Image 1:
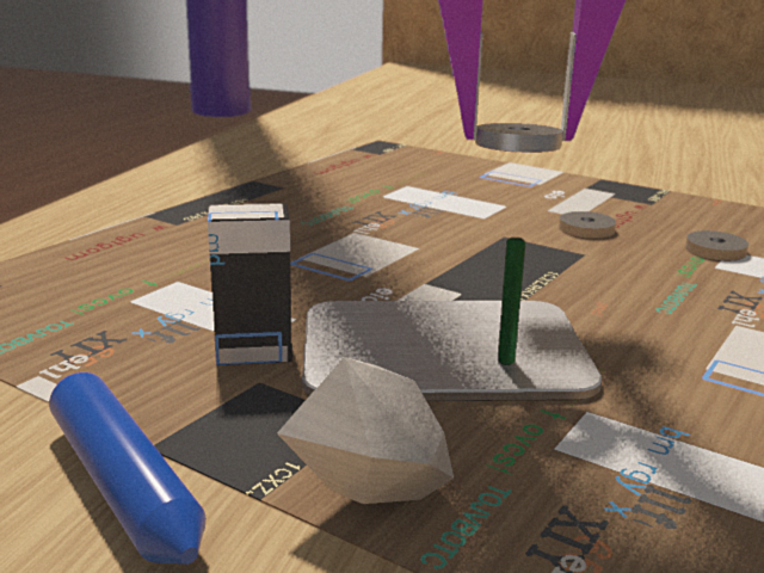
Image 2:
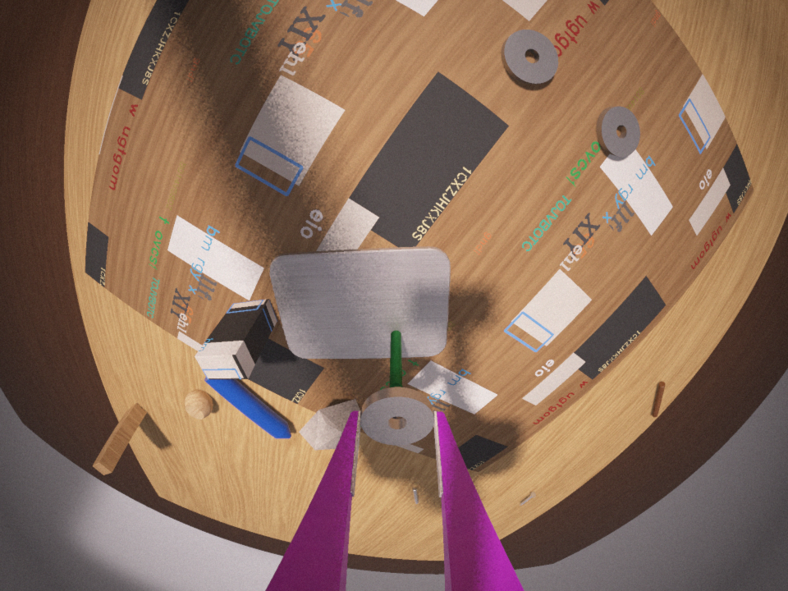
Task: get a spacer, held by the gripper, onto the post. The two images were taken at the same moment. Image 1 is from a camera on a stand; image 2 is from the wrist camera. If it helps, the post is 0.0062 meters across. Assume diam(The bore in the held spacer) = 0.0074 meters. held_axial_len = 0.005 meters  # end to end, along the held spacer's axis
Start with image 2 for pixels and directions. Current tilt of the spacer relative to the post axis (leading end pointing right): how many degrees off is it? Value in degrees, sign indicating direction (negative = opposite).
-1

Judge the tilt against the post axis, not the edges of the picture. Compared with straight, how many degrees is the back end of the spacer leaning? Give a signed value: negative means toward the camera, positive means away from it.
-5°

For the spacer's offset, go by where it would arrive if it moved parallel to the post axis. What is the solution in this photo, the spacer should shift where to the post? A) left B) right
A

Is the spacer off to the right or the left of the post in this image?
The right

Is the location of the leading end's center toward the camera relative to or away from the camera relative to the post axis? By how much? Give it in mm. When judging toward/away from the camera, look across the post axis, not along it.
14 mm toward

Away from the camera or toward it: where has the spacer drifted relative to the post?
Toward it

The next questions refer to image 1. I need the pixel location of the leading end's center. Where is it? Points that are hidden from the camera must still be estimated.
(518, 145)

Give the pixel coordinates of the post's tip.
(516, 239)

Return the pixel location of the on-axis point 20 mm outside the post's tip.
(521, 177)

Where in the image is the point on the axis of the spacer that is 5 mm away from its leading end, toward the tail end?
(519, 129)

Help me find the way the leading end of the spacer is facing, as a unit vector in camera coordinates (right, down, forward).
[-0.03, 0.95, 0.31]

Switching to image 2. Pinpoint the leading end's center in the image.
(397, 412)

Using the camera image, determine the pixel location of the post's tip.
(395, 388)

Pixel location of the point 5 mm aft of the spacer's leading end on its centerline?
(397, 422)

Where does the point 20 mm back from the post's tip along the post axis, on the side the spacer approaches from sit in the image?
(395, 421)

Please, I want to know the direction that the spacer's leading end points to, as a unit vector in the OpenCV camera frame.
[0.00, -0.43, 0.90]

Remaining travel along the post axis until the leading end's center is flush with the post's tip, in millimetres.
27 mm

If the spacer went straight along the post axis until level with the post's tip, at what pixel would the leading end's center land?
(397, 366)

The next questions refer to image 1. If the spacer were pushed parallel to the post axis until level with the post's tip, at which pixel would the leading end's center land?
(511, 224)
